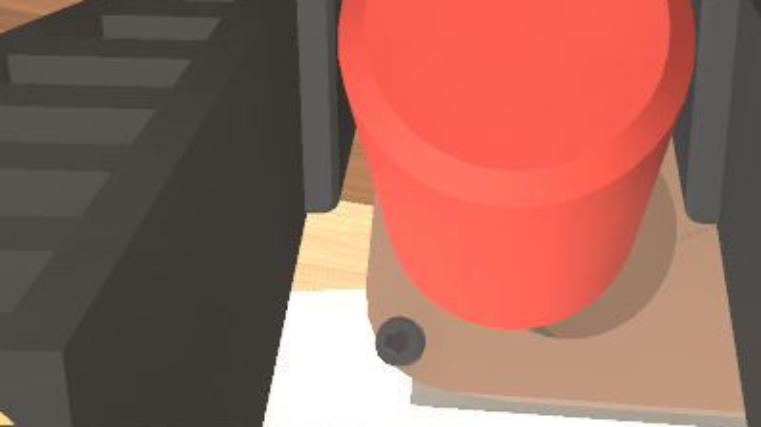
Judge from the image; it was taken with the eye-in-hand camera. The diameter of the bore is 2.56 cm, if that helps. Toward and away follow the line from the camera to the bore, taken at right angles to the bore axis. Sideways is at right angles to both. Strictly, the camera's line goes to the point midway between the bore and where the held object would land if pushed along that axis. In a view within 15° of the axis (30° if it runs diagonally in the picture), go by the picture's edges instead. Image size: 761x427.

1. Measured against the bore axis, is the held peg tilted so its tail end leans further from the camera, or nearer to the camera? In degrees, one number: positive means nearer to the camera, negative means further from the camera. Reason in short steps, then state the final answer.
Leading end at (512, 208)
50 mm back along its center line: (517, 26)
If it were straight, that would be at (304, 90)
The difference has a component of 136.3 px nearer to the camera
At about 13.0 px/mm, that's 136.3 / 13.0 = 10.5 mm
Its tail end leans asin(10.5 / 50) = 12° that way, so its leading end points further from the camera
=> 12

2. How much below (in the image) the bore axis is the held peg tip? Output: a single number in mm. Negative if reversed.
1.0

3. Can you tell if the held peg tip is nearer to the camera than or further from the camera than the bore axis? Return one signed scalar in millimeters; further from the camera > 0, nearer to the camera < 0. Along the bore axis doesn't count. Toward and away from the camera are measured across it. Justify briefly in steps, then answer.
Leading end at (512, 208), bore at (571, 231)
Gap along the axis ≈ 31.0 mm
Pushed straight in, it lands at (588, 251)
Its miss has a component of 24.5 px nearer to the camera
Scale that way ≈ 8.08 px/mm
Offset = 24.5 / 8.08 = 3.0 mm
=> -3.0

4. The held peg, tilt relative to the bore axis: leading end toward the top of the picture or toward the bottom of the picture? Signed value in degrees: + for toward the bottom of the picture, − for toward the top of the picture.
13

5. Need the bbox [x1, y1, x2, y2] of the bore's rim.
[469, 127, 676, 338]

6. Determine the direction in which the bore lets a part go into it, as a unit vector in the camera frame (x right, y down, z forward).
[0.29, 0.23, 0.93]

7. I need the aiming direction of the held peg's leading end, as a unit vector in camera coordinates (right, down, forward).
[-0.01, 0.32, 0.95]

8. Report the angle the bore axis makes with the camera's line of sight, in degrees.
17

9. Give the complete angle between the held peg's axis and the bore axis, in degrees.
18
